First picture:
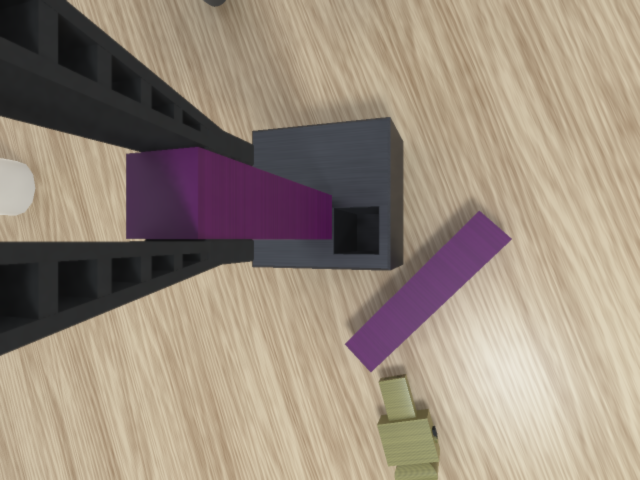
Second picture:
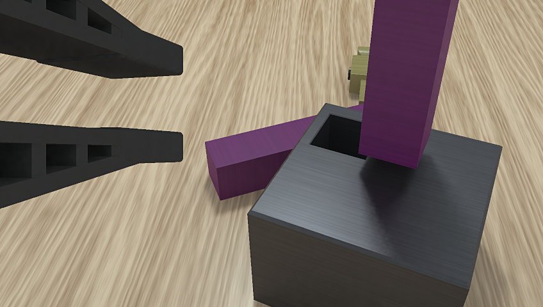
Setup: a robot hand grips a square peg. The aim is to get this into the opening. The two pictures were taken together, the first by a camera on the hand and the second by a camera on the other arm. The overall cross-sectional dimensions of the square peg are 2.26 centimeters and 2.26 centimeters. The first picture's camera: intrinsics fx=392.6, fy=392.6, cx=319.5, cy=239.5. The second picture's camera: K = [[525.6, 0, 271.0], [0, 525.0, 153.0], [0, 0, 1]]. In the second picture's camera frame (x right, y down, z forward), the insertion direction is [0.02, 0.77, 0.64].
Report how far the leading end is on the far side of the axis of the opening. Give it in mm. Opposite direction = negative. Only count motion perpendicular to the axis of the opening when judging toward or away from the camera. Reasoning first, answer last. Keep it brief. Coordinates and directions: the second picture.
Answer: The second picture: leading end at x=394, y=144, opening at x=346, y=135
The first picture: leading end at x=311, y=217, opening at x=355, y=230
Let g be the gap along the axis, d the offset away from the second picture's camera, and s the offset to the right in the second picture
s ≈ 19.8 mm
In the second picture it looks -2.2 mm out along the axis: 0.79 g + 0.61 d - 0.03 s = -2.2
In the first picture it looks -4.6 mm across the axis (down is positive): 0.95 d + 0.32 s = -4.6
Solving: g = 6.9 mm, d = -11.5 mm
Final answer: -11.5
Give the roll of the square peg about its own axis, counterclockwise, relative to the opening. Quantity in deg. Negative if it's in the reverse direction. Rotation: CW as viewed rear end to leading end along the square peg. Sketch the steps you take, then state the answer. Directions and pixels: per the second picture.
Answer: Across its leading end, its midline runs from x=367, y=137 to x=423, y=151
Matched to the opening, that would run from x=367, y=137 to x=423, y=151
So it's rolled about 0°
Final answer: 0
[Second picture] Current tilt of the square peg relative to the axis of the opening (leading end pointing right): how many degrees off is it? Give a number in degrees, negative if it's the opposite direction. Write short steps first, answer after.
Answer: Leading end at x=394, y=144
50 mm back along its center line: x=413, y=28
If it were straight, that would be at x=413, y=28
The difference has a component of 0.0 px right
At about 3.06 px/mm, that's 0.0 / 3.06 = 0.0 mm
Its rear end leans asin(0.0 / 50) = 0° that way
Final answer: 0
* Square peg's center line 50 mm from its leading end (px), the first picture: x=267, y=211
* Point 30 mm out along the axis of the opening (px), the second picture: x=352, y=74
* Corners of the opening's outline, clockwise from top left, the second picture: x=330, y=113, x=382, y=126, x=365, y=159, x=309, y=143
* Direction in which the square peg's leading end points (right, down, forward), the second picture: [0.02, 0.77, 0.64]
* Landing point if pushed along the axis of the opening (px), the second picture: x=392, y=157
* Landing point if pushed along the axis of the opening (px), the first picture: x=315, y=218
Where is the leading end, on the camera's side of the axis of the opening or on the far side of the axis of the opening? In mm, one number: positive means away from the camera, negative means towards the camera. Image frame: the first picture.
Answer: 22.6
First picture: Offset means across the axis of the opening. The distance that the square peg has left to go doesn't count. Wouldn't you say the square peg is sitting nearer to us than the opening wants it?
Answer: No
